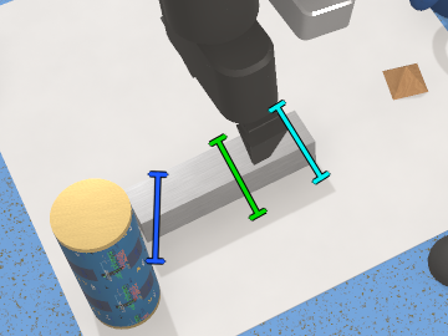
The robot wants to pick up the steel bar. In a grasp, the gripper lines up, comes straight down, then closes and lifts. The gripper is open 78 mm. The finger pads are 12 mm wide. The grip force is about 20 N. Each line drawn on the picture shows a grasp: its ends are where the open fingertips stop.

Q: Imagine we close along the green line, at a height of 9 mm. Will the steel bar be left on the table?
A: No
